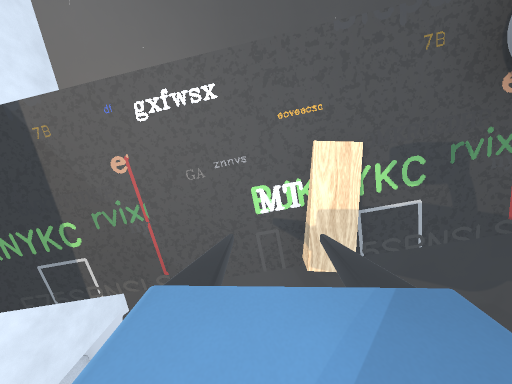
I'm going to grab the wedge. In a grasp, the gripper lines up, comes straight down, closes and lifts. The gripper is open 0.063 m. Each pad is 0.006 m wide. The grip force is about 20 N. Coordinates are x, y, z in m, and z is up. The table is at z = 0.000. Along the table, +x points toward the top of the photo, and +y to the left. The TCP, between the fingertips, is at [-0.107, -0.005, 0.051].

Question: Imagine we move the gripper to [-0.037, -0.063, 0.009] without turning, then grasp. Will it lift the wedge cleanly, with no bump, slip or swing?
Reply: No
